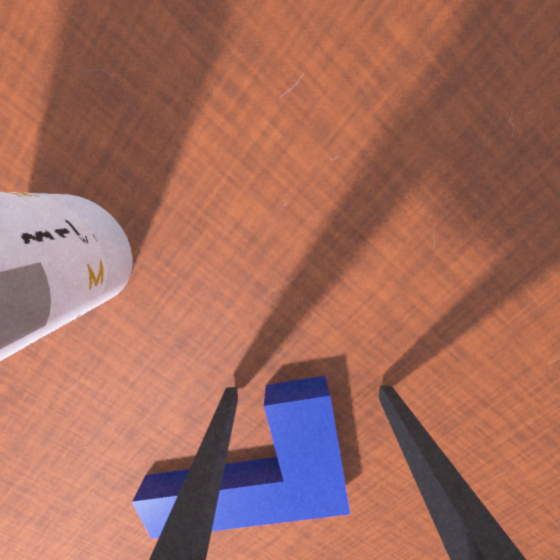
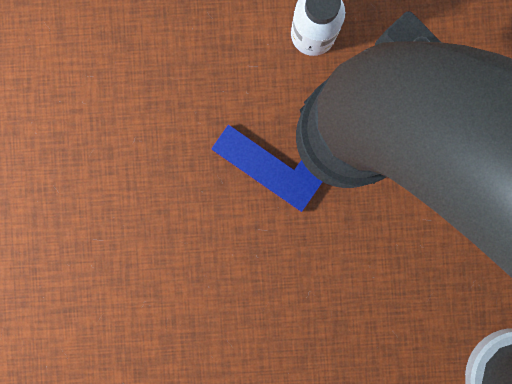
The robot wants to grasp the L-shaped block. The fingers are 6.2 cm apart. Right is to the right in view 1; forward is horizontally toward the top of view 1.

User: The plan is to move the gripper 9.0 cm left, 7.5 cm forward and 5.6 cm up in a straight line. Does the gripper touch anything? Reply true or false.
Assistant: true
